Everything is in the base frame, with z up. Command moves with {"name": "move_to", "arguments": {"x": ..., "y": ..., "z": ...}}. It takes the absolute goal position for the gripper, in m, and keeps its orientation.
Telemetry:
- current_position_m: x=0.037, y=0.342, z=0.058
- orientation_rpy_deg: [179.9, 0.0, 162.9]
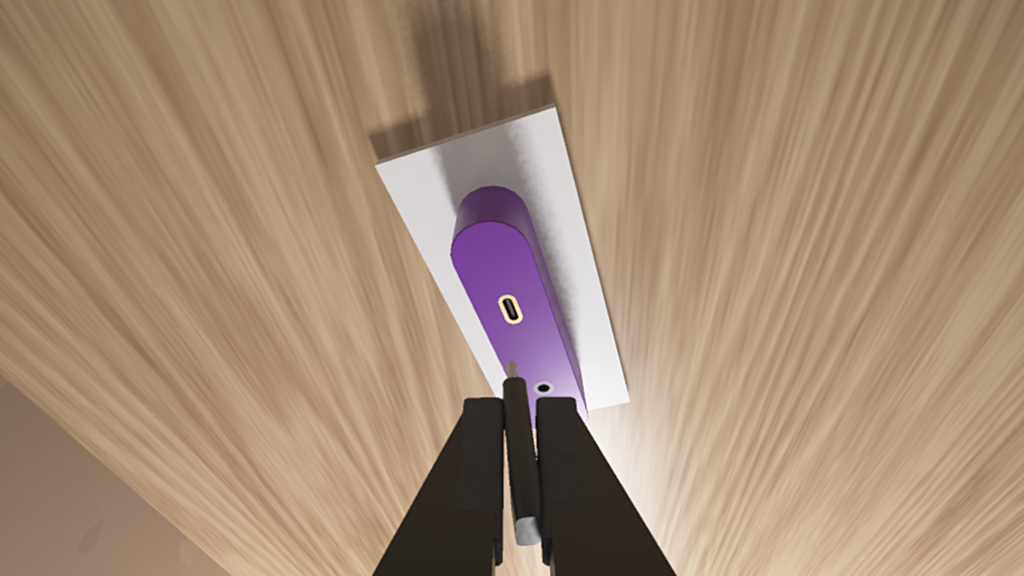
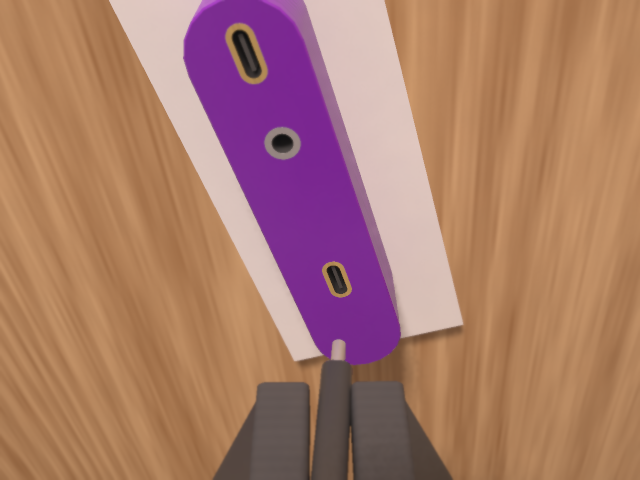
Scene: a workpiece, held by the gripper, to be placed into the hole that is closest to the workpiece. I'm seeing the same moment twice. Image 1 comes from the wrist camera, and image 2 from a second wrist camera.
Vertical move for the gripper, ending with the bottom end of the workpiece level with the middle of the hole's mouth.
{"name": "move_to", "arguments": {"x": 0.037, "y": 0.342, "z": 0.036}}
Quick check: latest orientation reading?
[179.9, 0.0, 162.9]
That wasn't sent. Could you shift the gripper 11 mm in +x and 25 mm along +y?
{"name": "move_to", "arguments": {"x": 0.048, "y": 0.367, "z": 0.058}}
